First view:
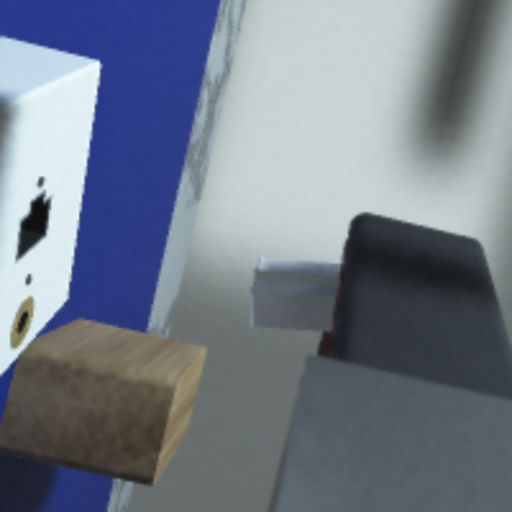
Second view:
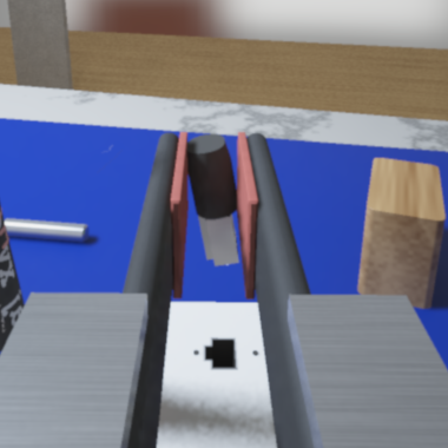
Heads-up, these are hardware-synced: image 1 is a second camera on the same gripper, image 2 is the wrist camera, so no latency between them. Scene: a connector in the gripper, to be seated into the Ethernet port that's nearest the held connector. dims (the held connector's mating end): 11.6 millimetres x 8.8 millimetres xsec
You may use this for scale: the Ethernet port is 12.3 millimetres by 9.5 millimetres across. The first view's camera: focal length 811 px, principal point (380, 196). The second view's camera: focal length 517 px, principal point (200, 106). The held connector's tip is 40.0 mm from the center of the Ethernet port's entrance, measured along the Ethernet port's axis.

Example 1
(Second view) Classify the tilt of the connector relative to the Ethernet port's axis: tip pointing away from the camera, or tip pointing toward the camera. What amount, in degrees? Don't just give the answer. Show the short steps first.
If it were straight, the connector would be seen about 56° from end-on
It's seen about 55° from end-on
Its rear end leans 56 - 55 = 1° toward the camera, so its tip points away from the camera
Answer: 1 degree away
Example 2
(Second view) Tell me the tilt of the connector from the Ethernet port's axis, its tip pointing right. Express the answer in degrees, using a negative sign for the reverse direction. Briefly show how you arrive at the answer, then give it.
Tip at (226, 252)
30 mm back along its center line: (208, 157)
If it were straight, that would be at (227, 155)
The difference has a component of 19.7 px left
At about 3.78 px/mm, that's 19.7 / 3.78 = 5.2 mm
Its rear end leans asin(5.2 / 30) = 10° that way, so its tip points right
Answer: 10
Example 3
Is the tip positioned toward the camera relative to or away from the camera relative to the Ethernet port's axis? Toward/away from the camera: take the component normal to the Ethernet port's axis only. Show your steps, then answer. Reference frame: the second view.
The second view: tip at (226, 252), Ethernet port at (223, 353)
The first view: tip at (256, 292), Ethernet port at (34, 228)
Let g be the gap along the axis, d the offset away from the second view's camera, and s the offset to the right in the second view
s ≈ 0.3 mm
In the second view it looks 25.8 mm out along the axis: 0.72 g + 0.69 d = 25.8
In the first view it looks 36.7 mm out along the axis: 0.95 g + 0.29 d + 0.12 s = 36.7
Solving: g = 39.9 mm, d = -4.2 mm
Answer: toward
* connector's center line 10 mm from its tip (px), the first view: (314, 297)
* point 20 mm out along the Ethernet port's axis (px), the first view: (148, 255)
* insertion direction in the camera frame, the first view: [-0.97, -0.24, -0.06]
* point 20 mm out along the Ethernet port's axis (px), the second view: (224, 300)
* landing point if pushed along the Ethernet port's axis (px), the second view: (224, 364)
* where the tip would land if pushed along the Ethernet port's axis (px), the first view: (22, 238)
